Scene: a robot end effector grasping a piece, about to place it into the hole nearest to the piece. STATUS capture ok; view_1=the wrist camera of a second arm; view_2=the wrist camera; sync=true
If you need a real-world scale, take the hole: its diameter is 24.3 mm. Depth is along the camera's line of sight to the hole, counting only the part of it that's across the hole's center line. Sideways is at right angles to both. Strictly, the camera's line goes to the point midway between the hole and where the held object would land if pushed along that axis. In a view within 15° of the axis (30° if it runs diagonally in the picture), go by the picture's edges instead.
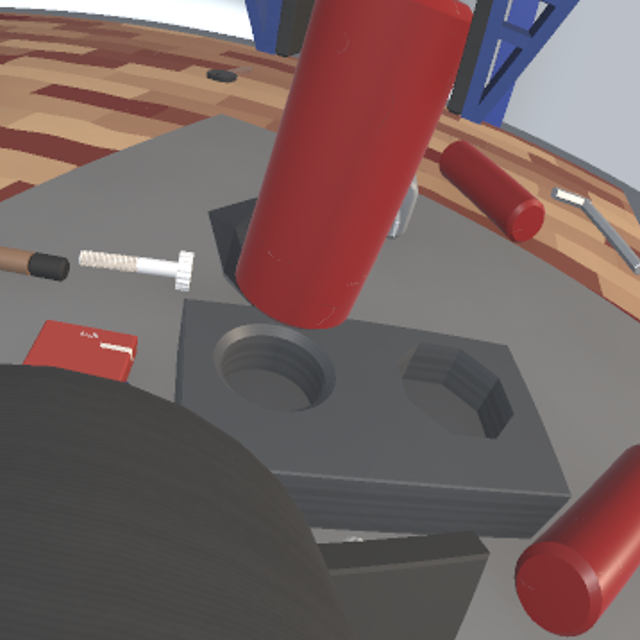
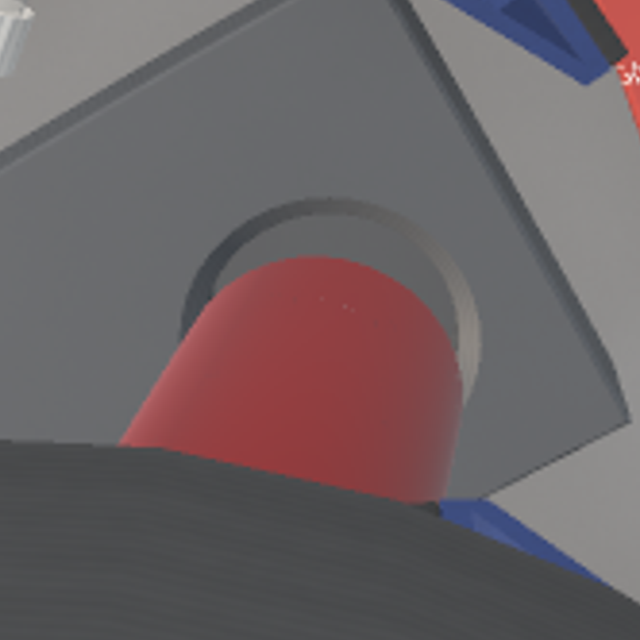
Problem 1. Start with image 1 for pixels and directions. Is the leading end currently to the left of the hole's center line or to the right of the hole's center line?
left
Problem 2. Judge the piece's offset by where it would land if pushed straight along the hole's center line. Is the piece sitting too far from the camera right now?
No
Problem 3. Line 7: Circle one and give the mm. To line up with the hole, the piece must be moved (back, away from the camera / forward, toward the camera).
Back, away from the camera, 2.8 mm
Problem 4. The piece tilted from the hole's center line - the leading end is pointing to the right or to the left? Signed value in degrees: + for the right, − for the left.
-6
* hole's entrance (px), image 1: [275, 364]
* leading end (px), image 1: [291, 294]
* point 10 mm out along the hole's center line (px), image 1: [285, 330]
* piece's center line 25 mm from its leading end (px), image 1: [333, 186]
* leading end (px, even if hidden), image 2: [322, 386]
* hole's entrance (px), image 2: [329, 344]
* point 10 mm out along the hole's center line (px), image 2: [326, 377]
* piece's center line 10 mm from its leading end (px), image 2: [305, 428]
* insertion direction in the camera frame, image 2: [-0.02, -0.45, 0.90]
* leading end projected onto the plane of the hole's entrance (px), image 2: [330, 314]
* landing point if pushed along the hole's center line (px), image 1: [269, 371]
